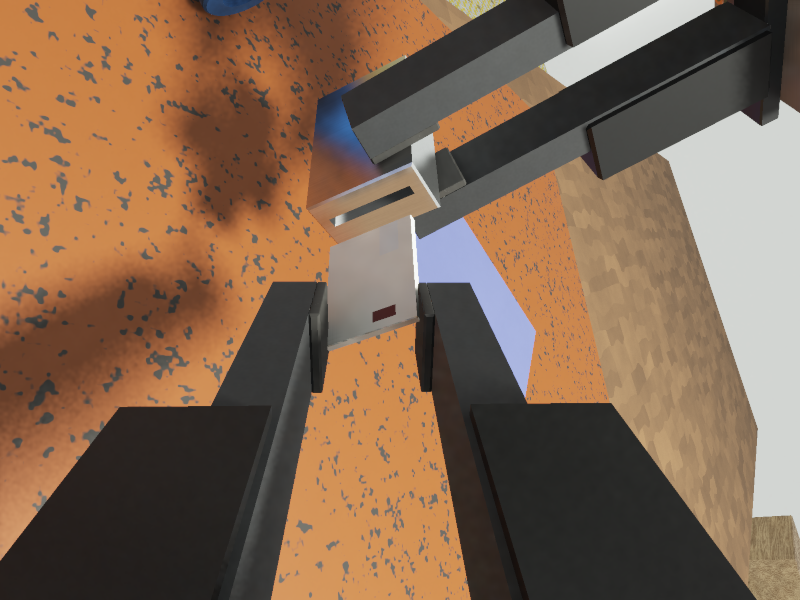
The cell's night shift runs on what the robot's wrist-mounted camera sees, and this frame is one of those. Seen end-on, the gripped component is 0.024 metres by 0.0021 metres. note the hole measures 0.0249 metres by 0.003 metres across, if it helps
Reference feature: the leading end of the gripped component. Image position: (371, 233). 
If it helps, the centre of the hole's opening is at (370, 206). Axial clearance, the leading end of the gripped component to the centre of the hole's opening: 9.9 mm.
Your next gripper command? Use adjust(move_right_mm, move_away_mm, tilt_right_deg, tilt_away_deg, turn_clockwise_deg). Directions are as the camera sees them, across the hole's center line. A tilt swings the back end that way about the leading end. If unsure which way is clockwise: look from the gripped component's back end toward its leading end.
adjust(-0.1, -0.1, 0, 0, 0)
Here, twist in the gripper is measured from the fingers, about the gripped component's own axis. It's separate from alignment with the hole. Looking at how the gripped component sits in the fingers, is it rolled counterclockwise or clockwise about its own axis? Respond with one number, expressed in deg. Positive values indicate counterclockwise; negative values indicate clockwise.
30
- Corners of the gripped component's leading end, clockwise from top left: (330, 246), (410, 213), (414, 219), (334, 251)
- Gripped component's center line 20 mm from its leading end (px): (371, 293)
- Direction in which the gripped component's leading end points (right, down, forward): [-0.04, -0.79, 0.61]
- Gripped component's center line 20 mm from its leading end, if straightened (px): (370, 293)
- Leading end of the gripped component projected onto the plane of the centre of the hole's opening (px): (371, 207)
